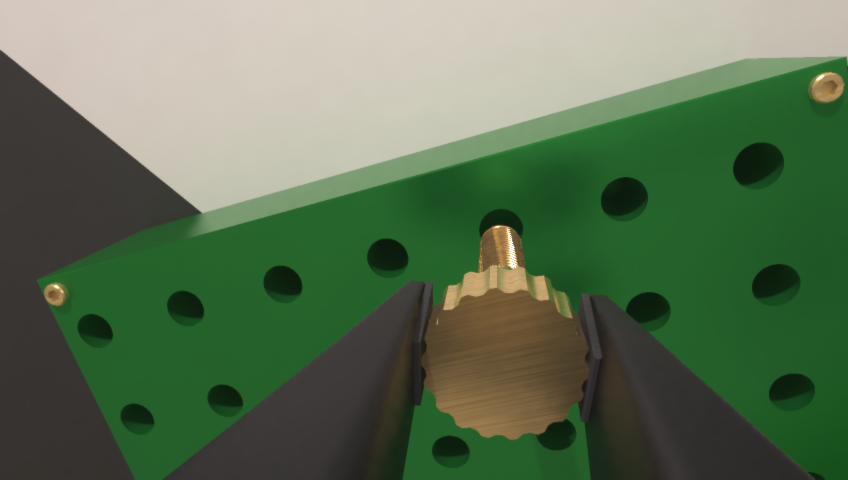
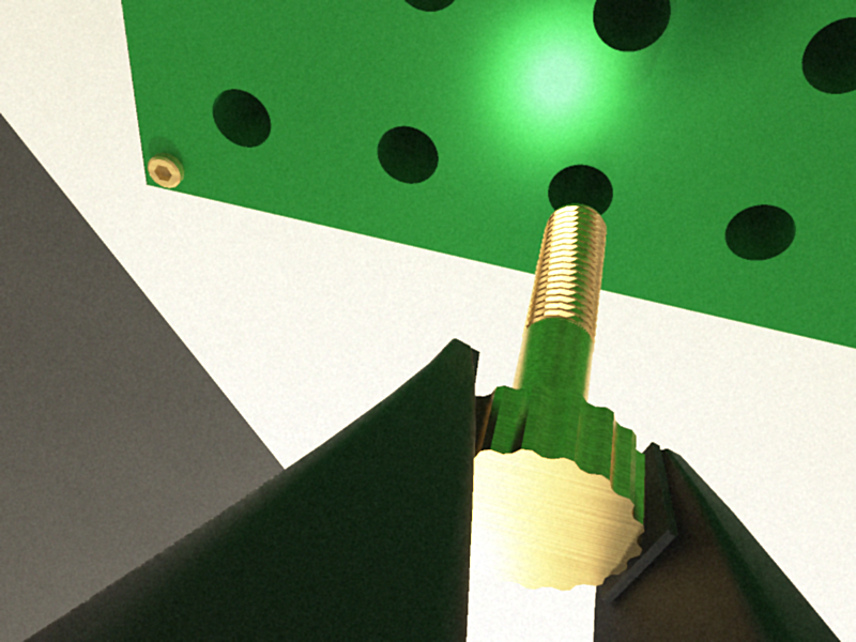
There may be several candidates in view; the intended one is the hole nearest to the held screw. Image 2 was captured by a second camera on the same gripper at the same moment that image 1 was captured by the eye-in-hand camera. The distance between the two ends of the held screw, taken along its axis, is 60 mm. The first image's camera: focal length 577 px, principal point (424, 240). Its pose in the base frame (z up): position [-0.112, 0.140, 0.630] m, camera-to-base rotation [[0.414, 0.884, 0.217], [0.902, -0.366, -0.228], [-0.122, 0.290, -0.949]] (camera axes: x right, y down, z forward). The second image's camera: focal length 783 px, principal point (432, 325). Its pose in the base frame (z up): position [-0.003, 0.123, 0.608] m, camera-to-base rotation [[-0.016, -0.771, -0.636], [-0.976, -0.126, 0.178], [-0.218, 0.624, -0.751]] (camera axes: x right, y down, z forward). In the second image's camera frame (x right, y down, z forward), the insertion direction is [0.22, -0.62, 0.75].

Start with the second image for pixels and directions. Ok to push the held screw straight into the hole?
Yes. It's lined up and straight, so guide it straight in.
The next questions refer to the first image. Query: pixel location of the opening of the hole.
(501, 230)
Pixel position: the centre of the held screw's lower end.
(500, 244)
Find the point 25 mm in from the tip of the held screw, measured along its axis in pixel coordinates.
(501, 280)
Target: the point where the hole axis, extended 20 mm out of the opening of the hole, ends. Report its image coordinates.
(501, 254)
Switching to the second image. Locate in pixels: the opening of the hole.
(580, 193)
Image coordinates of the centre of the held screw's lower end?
(576, 228)
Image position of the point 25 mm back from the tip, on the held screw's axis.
(560, 323)
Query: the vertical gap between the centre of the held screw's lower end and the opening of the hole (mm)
11.7
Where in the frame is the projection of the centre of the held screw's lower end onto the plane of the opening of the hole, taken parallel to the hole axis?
(581, 193)
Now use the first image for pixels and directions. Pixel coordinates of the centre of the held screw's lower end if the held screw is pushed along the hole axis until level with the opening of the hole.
(500, 231)
